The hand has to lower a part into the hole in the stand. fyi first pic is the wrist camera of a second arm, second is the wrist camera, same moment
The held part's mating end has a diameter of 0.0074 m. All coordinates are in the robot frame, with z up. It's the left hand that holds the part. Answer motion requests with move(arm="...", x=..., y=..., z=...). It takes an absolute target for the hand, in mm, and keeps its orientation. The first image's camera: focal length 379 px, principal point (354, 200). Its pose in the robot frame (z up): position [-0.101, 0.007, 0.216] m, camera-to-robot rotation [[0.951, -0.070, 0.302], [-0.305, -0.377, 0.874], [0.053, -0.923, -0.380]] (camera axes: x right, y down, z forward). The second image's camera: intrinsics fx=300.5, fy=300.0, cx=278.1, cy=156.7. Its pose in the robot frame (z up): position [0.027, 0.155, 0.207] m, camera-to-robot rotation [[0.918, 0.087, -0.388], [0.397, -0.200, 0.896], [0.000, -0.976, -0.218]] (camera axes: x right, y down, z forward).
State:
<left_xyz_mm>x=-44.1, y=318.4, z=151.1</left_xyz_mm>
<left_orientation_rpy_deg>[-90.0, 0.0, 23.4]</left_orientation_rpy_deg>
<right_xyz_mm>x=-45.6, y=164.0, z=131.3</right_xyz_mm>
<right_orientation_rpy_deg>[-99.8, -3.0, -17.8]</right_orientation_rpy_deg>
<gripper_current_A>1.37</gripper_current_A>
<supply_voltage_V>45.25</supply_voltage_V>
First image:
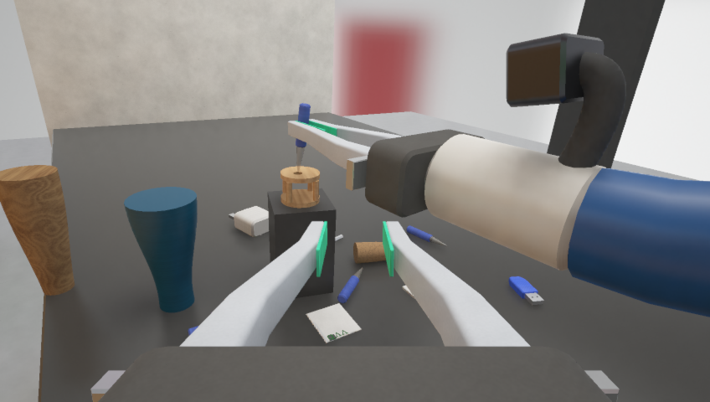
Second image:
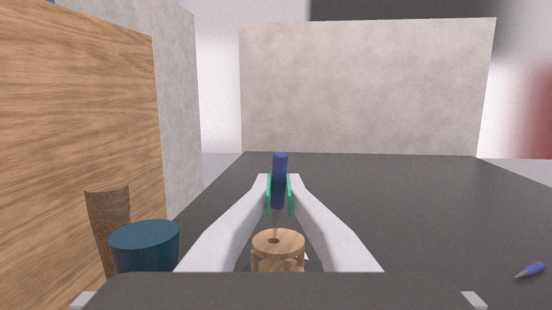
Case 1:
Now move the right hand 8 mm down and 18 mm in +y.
move(arm="right", x=-45.6, y=182.0, z=123.3)

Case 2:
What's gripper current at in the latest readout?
1.37 A
